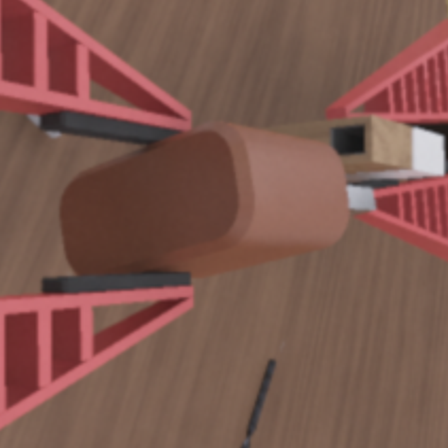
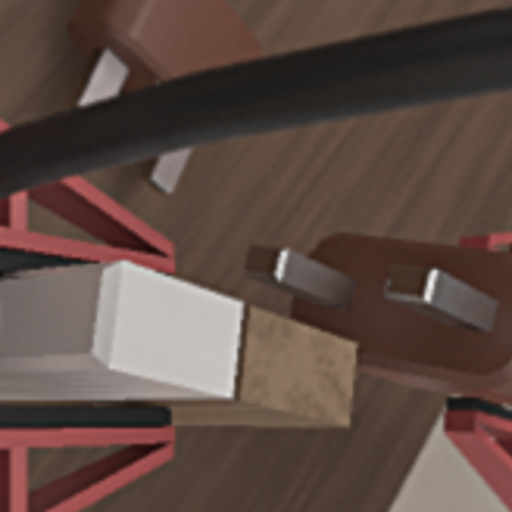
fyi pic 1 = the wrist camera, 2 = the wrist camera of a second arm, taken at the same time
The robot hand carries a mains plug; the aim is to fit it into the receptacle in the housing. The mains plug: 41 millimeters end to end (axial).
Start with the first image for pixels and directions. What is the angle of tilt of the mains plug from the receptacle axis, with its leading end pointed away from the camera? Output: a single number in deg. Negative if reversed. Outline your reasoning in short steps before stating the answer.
If it were straight, the mains plug would be seen about 36° from end-on
It's seen about 37° from end-on
Its tail end leans 37 - 36 = 1° away from the camera, so its leading end points towards the camera
=> -1
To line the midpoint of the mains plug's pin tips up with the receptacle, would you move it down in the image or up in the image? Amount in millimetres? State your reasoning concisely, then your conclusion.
Leading end at [314, 216], receptacle at [302, 145]
Gap along the axis ≈ 6.2 mm
Pushed straight in, it lands at [332, 217]
Its miss has a component of 67.5 px down in the image
Scale that way ≈ 4.97 px/mm
Offset = 67.5 / 4.97 = 13.6 mm
=> up, 13.6 mm
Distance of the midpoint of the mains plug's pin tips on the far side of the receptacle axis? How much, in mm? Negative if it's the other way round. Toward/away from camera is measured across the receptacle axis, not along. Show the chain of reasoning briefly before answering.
The first image: leading end at [314, 216], receptacle at [302, 145]
The second image: leading end at [332, 271], receptacle at [236, 387]
Let g be the gap along the axis, d the offset away from the first image's camera, and s the offset downward in the first image
s ≈ 13.6 mm
In the first image it looks -4.6 mm out along the axis: 0.61 g + 0.79 d - 0.06 s = -4.6
In the second image it looks 7.2 mm out along the axis: 0.7 g - 0.67 d - 0.26 s = 7.2
Solving: g = 6.2 mm, d = -9.6 mm
=> -9.6
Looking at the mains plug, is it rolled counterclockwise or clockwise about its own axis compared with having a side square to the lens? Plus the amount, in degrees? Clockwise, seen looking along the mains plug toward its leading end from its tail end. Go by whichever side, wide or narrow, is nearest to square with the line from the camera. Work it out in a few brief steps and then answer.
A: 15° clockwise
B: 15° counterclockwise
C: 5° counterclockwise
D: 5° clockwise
Across its leading end, its midline runs from [312, 206] to [316, 226]
Square to the camera, that would run from [314, 205] to [313, 226]
So it's rolled about 15° counterclockwise
=> B
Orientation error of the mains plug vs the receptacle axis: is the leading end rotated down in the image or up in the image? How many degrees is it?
0°
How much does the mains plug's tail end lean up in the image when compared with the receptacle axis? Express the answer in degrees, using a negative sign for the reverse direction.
0
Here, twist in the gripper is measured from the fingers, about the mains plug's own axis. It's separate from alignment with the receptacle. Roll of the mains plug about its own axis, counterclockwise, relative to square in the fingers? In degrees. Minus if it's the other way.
10
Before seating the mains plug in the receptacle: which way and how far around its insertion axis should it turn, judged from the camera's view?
clockwise 10°
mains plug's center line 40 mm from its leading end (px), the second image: [490, 343]
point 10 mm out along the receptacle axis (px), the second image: [292, 401]
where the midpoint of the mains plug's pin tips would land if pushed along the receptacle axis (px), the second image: [298, 256]
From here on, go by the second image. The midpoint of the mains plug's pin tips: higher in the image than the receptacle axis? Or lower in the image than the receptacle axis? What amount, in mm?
higher, 16.4 mm
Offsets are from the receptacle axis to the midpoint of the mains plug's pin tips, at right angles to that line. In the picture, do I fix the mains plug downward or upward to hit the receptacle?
Fix it downward in the picture.
